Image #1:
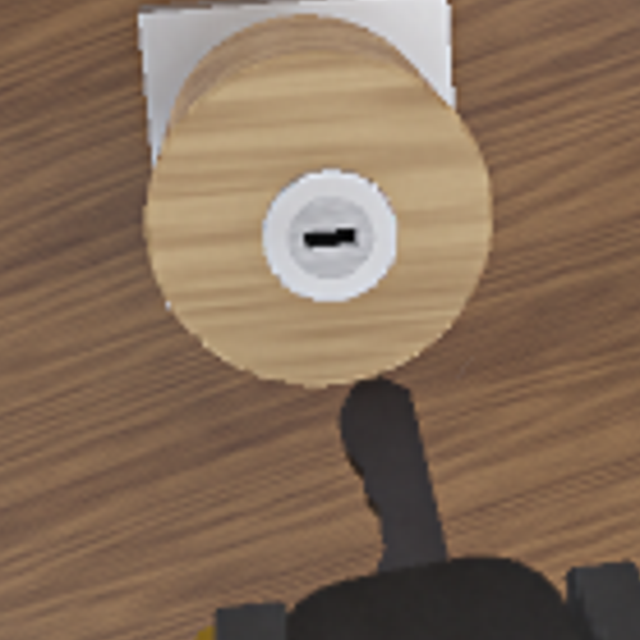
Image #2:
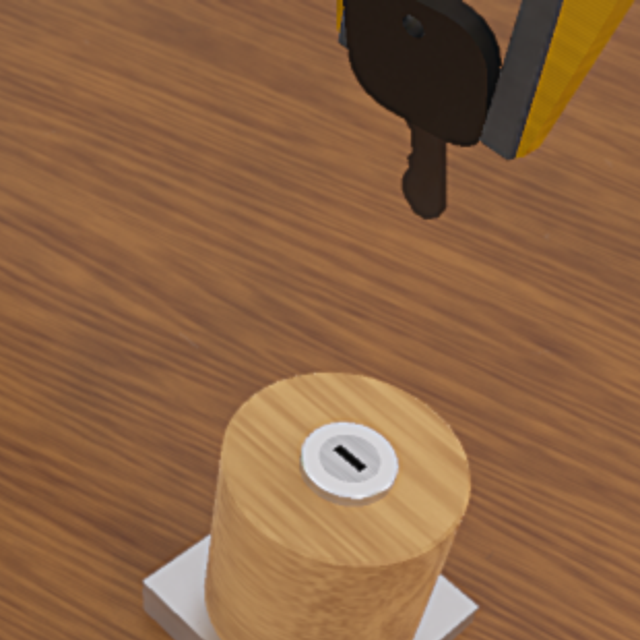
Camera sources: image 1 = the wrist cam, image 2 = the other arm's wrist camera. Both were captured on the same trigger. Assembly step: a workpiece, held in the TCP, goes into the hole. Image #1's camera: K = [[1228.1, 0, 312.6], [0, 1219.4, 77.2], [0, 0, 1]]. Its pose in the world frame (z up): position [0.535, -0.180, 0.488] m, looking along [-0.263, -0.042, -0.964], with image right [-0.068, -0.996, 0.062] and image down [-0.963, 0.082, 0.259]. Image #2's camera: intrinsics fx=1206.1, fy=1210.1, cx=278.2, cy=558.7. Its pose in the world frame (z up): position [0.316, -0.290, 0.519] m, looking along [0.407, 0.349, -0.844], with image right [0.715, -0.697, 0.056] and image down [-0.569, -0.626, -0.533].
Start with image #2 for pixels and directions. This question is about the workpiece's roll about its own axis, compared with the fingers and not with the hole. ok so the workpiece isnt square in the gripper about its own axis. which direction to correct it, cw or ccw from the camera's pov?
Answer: cw
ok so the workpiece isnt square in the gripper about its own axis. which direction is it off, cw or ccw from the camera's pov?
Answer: ccw
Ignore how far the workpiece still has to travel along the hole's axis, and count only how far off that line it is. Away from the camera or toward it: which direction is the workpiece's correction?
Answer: Toward the camera.
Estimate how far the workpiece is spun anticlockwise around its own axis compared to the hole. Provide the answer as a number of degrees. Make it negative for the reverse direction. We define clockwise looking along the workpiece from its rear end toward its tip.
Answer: 7
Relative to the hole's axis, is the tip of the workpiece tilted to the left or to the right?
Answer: Right
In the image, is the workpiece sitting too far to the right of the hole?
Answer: Yes
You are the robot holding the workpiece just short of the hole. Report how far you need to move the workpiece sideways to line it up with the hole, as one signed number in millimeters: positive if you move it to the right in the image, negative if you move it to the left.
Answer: -1.7 mm
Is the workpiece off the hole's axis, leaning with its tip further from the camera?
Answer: Yes
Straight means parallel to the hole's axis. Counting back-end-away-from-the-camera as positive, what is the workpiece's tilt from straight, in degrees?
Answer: -19 degrees
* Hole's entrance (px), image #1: (331, 238)
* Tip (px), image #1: (370, 385)
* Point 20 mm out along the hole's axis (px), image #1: (340, 276)
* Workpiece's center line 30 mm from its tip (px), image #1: (415, 621)
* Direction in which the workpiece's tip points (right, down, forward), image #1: [-0.10, -0.50, 0.86]
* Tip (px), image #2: (424, 212)
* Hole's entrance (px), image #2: (349, 458)
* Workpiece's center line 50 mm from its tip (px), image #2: (420, 5)
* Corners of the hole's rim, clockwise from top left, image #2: (332, 449), (340, 444), (367, 466), (359, 472)
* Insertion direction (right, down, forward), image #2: [-0.12, 0.59, 0.80]
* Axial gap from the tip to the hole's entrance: 67.9 mm
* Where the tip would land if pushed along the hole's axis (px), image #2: (359, 450)
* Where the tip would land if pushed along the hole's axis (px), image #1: (328, 218)
